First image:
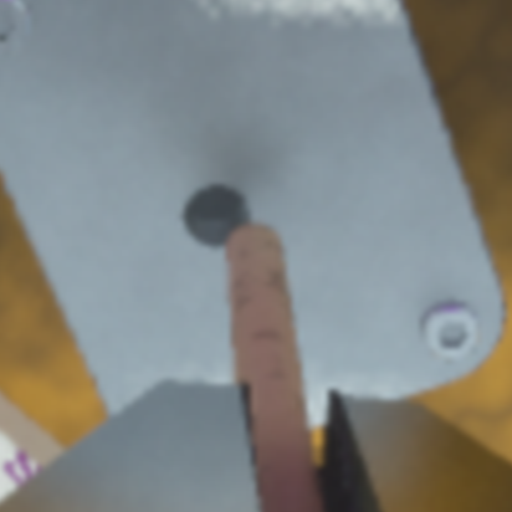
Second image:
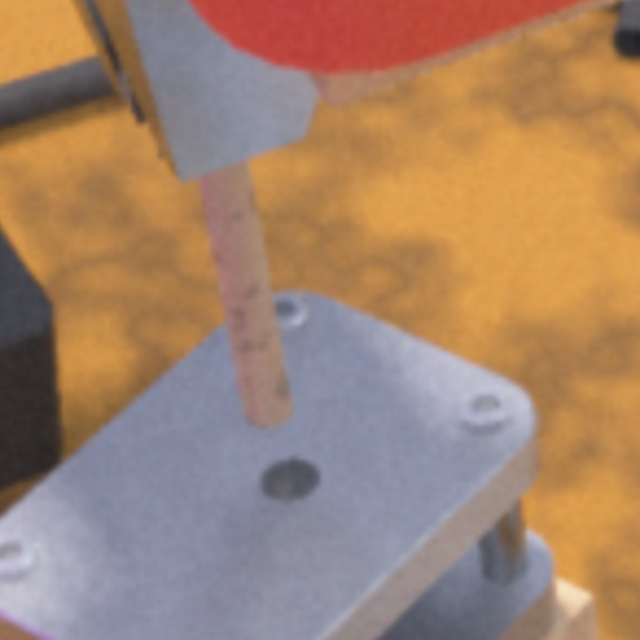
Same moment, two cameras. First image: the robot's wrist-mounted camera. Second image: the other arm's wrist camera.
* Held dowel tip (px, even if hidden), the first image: (254, 247)
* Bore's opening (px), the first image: (216, 216)
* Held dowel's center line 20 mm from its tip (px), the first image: (265, 354)
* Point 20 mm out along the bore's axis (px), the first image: (231, 315)
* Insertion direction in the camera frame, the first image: [0.05, -0.33, 0.94]
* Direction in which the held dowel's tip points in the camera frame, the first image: [0.08, -0.32, 0.94]
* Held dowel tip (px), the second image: (268, 413)
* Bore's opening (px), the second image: (290, 479)
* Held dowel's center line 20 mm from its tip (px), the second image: (239, 258)
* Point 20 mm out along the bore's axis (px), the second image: (260, 323)
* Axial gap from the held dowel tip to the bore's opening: 6.5 mm
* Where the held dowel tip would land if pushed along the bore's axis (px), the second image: (278, 463)
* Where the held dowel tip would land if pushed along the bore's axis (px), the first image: (248, 218)
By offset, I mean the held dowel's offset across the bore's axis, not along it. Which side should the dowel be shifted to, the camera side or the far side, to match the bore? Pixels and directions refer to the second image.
The camera side, 2.6 mm.
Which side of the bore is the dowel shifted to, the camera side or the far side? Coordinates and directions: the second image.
The far side, 2.6 mm.
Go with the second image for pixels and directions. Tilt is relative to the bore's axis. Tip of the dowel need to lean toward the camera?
Yes
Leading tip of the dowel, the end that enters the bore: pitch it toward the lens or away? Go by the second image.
Toward the lens
